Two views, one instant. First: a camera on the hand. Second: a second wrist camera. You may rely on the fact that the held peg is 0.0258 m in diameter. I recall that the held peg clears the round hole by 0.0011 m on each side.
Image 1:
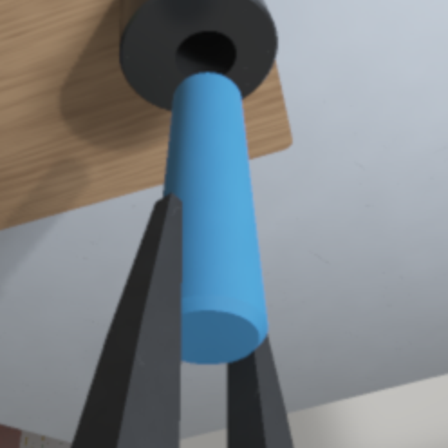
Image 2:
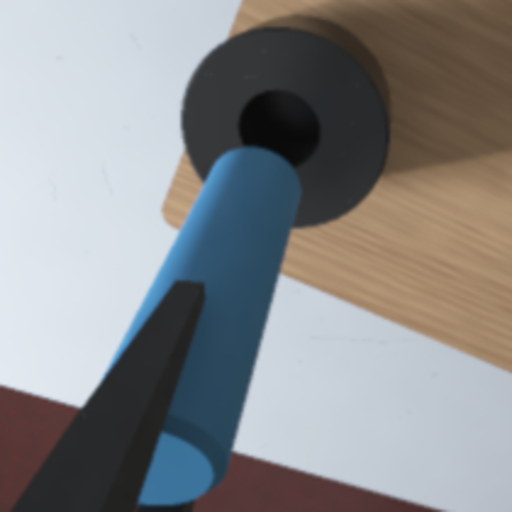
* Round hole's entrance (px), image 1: (206, 57)
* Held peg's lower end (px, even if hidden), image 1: (207, 99)
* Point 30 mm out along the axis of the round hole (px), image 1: (215, 102)
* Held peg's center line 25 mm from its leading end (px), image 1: (207, 141)
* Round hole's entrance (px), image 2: (279, 130)
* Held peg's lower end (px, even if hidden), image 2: (257, 183)
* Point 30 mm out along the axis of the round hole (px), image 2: (260, 157)
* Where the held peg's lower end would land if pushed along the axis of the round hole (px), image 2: (278, 149)
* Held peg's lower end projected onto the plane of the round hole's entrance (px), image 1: (197, 48)

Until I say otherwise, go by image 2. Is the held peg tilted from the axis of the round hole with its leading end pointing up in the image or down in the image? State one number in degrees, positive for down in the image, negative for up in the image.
-11

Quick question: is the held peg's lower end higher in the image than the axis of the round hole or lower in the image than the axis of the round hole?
Lower

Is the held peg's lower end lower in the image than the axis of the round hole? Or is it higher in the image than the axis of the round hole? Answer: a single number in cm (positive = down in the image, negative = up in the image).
0.66
